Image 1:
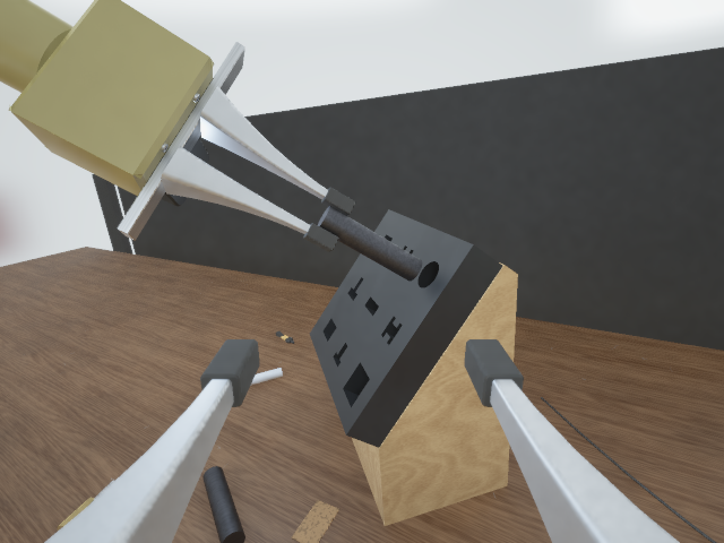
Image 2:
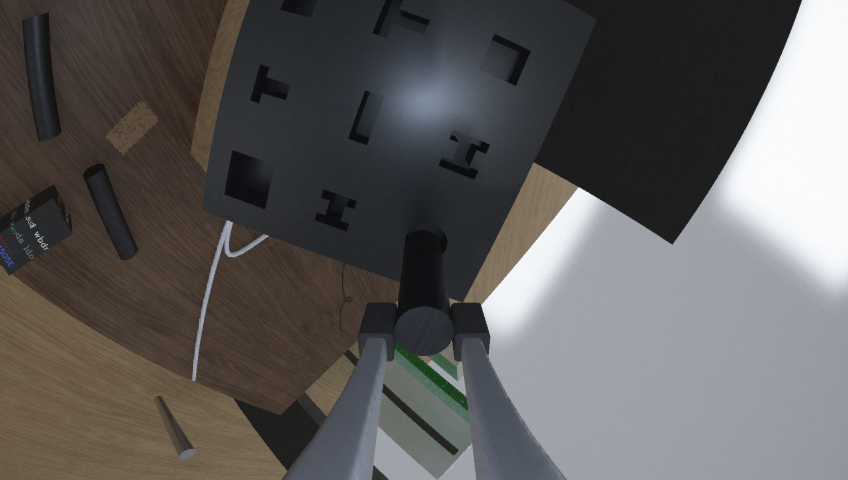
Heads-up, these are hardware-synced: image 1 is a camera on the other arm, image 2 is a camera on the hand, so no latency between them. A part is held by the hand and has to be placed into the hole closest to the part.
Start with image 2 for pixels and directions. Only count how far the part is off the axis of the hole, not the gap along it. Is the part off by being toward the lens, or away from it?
Toward the lens, 2.3 mm.
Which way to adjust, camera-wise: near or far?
Far.
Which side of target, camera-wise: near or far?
Near.
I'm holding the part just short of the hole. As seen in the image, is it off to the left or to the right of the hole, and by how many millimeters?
To the left, 1.8 mm
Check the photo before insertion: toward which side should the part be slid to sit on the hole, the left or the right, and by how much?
The right, 1.8 mm
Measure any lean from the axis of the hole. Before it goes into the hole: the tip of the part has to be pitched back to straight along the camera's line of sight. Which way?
Toward the lens
